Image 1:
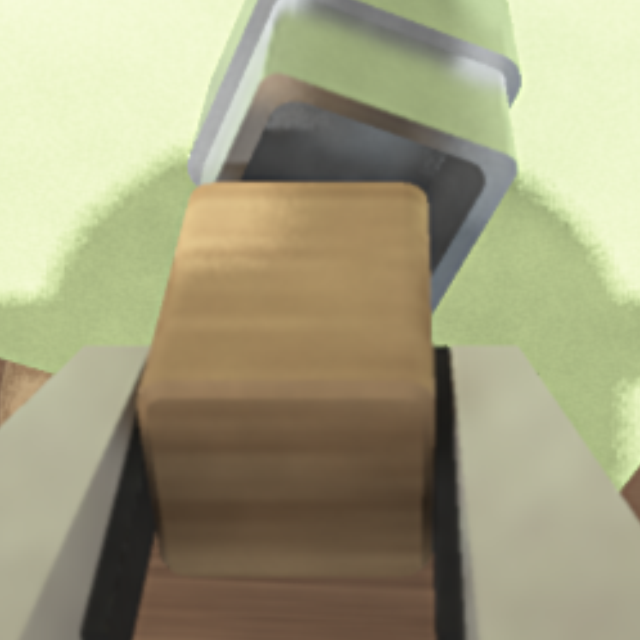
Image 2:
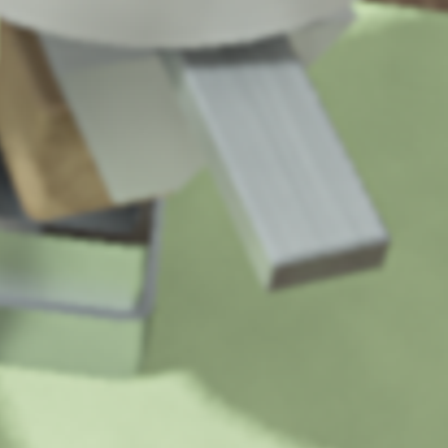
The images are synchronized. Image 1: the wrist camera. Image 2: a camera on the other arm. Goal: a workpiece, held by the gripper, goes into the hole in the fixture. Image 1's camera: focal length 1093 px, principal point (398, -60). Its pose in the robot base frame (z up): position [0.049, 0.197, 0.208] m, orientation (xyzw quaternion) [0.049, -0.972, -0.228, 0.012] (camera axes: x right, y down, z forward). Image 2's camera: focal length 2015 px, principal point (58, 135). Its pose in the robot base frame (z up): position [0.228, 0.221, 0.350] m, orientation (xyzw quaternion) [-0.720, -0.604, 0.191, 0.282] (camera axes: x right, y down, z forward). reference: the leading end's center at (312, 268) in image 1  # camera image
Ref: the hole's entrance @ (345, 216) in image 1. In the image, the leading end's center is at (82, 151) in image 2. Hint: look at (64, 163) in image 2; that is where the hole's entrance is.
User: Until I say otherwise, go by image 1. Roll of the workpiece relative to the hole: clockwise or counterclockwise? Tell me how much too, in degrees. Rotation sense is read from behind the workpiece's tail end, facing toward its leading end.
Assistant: 24° counterclockwise
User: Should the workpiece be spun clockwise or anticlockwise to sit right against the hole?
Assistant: clockwise
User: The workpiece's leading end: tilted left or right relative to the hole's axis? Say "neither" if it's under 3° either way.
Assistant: neither
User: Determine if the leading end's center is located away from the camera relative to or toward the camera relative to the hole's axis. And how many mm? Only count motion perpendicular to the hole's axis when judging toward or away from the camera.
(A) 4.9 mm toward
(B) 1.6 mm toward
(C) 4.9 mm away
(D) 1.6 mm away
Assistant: D
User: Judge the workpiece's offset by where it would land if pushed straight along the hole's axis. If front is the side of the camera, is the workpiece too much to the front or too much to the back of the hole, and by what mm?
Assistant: Too much to the back, 1.6 mm.
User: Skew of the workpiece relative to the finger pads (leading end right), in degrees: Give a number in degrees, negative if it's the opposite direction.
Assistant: 0
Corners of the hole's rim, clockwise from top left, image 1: (280, 93), (494, 170), (402, 325), (202, 261)
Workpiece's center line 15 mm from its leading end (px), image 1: (300, 389)
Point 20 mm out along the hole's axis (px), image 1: (335, 368)
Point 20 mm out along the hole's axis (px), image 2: (74, 75)
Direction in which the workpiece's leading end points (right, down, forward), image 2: [-0.07, 0.64, 0.77]
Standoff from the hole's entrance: 6.2 mm
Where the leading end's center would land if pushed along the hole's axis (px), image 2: (79, 177)
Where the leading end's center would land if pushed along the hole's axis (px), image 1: (316, 226)
